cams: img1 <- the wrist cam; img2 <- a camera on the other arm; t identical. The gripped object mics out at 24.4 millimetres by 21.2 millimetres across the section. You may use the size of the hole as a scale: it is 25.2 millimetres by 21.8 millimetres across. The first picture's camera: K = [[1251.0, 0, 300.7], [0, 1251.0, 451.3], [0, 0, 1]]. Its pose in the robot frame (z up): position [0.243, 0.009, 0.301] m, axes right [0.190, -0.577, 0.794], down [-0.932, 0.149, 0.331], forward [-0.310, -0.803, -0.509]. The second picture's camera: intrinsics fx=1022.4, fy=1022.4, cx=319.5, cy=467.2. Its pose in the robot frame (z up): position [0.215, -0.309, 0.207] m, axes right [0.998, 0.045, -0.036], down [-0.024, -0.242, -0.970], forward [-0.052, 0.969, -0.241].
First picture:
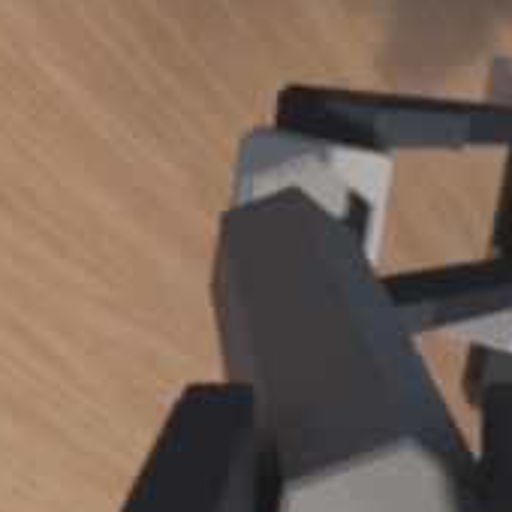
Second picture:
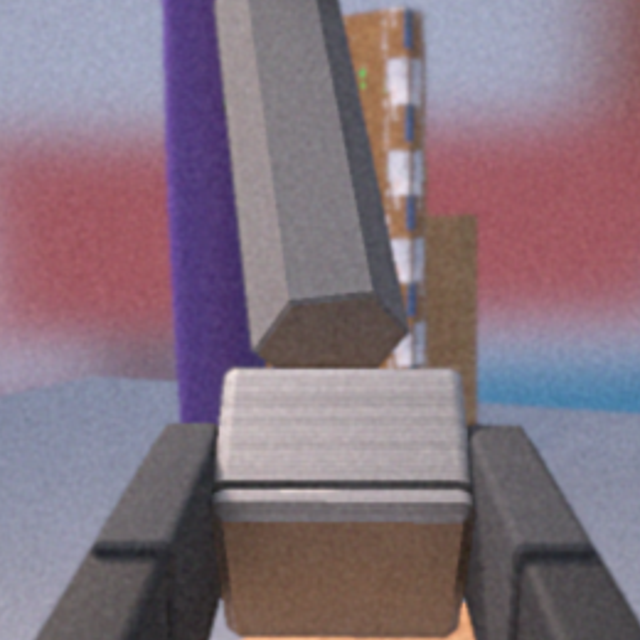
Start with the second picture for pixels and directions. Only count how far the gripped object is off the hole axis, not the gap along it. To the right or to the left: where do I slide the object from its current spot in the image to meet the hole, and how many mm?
To the right, 2 mm

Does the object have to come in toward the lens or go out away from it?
in

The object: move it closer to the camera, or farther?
Closer

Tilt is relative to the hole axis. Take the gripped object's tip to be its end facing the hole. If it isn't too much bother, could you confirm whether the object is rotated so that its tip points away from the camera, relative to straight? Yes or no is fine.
Yes

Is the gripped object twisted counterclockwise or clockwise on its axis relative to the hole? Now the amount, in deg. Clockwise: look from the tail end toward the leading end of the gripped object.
clockwise, 1°
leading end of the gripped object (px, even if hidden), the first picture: x=280, y=258
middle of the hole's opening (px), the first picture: x=303, y=230
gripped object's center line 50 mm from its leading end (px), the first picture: x=325, y=387
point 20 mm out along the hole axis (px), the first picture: x=297, y=247
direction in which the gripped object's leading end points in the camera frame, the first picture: [-0.12, -0.45, 0.88]
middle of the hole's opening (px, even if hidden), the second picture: x=342, y=440
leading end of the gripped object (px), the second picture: x=332, y=344
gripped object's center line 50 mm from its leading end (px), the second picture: x=297, y=125
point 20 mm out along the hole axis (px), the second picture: x=343, y=344
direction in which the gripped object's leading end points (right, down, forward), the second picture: [0.12, 0.85, -0.52]
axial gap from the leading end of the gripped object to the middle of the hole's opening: 23 mm
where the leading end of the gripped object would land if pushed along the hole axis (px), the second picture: x=331, y=451
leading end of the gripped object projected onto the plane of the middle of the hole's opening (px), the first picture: x=289, y=237

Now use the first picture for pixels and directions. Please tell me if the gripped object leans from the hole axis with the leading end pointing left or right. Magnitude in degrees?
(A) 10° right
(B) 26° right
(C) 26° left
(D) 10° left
D

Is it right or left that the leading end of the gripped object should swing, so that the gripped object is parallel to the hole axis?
right

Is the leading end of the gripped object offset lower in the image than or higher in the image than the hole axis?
lower
